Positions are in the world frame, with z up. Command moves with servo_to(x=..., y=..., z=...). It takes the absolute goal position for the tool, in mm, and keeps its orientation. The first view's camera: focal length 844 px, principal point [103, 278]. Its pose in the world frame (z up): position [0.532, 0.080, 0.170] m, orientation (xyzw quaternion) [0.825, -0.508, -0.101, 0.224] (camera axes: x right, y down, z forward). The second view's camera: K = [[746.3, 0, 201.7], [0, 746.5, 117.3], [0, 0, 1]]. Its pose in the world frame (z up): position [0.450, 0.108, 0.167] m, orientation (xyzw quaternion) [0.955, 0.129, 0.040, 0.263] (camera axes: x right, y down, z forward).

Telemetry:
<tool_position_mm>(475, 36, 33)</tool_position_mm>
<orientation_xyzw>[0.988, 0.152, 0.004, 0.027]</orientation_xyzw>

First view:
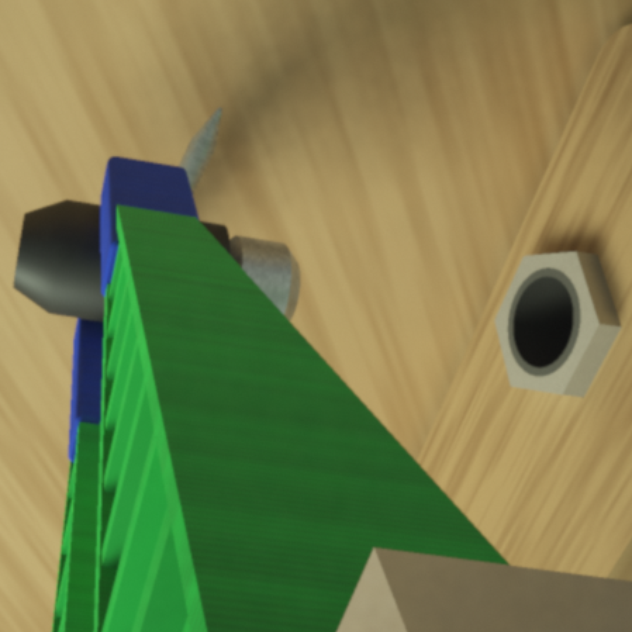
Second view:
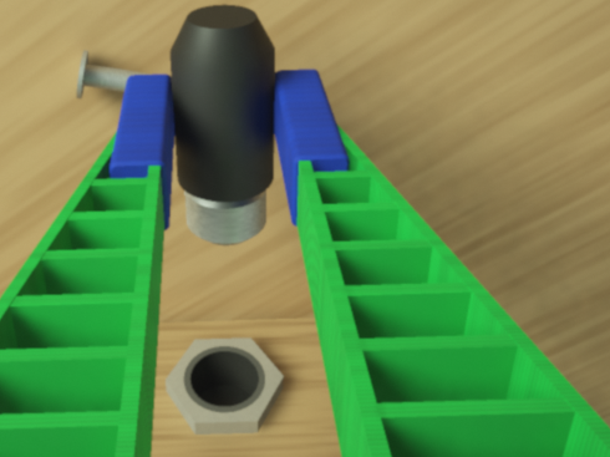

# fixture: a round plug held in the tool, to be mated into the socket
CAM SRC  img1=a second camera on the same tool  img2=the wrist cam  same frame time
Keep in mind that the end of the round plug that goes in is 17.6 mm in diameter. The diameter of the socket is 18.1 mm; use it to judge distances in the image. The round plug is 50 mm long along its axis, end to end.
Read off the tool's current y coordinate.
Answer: 36

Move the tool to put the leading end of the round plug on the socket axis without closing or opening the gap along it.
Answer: servo_to(x=474, y=36, z=29)
